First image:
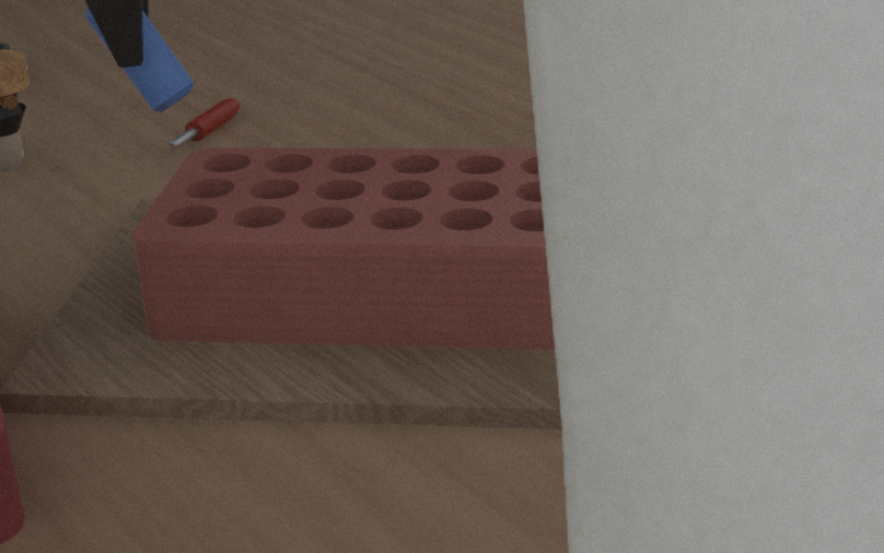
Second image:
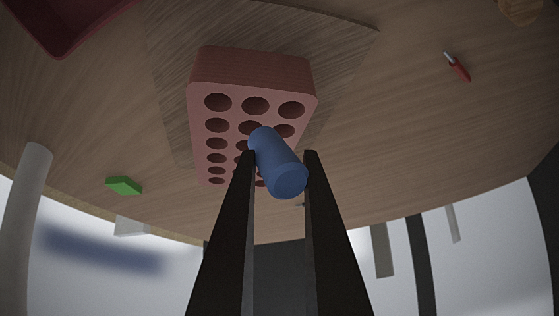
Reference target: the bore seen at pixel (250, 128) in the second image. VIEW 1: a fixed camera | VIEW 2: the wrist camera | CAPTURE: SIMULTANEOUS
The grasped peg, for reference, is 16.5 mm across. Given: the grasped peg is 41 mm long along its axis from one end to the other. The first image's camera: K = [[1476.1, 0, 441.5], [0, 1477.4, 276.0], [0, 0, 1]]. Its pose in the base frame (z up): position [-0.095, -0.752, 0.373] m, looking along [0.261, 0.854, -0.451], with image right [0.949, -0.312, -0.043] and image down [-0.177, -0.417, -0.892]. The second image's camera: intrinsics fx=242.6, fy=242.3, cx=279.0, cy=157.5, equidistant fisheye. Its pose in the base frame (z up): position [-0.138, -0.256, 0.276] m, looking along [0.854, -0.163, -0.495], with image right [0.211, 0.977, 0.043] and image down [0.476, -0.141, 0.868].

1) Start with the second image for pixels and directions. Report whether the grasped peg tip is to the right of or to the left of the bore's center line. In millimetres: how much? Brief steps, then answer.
Tip at [262, 140], bore at [250, 128]
Gap along the axis ≈ 30.0 mm
Pushed straight in, it lands at [262, 97]
Its miss has a component of 11.5 px to the right
Scale that way ≈ 1.61 px/mm
Offset = 11.5 / 1.61 = 7.1 mm
Answer: 7.1 mm right
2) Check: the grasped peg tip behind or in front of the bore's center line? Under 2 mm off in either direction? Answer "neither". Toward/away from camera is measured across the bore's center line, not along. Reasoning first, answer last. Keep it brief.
The second image: tip at [262, 140], bore at [250, 128]
The first image: tip at [176, 101], bore at [274, 189]
Let g be the gap along the axis, d the offset away from the second image's camera, and s the offset to the right in the second image
s ≈ 7.1 mm
In the second image it looks 5.8 mm out along the axis: 0.8 g + 0.6 d - 0.02 s = 5.8
In the first image it looks -29.1 mm across the axis (right is positive): 0.99 d + 0.12 s = -29.1
Solving: g = 30.1 mm, d = -30.3 mm
Answer: In front
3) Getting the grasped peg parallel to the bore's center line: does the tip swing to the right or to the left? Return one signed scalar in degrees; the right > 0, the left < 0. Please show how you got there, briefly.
Tip at [262, 140]
30 mm back along its center line: [281, 169]
If it were straight, that would be at [263, 196]
The difference has a component of 15.9 px to the right
At about 2.39 px/mm, that's 15.9 / 2.39 = 6.7 mm
Its back end leans asin(6.7 / 30) = 13° that way, so its tip points to the left
Answer: 13
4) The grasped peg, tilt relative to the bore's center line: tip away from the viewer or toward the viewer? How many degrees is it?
33° away
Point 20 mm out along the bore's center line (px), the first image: [269, 133]
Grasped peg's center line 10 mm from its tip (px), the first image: [158, 76]
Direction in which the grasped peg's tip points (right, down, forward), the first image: [0.56, 0.81, 0.17]
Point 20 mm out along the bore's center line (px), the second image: [249, 153]
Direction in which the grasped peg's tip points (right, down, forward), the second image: [-0.30, -0.45, 0.84]
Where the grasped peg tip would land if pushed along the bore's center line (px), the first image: [187, 184]
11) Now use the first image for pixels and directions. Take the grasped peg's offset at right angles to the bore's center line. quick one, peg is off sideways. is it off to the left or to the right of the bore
to the left
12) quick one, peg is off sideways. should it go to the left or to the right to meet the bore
to the right
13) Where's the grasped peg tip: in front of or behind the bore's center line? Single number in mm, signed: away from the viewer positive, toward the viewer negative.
11.8
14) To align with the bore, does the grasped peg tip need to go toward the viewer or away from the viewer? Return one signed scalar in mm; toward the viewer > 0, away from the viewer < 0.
11.8
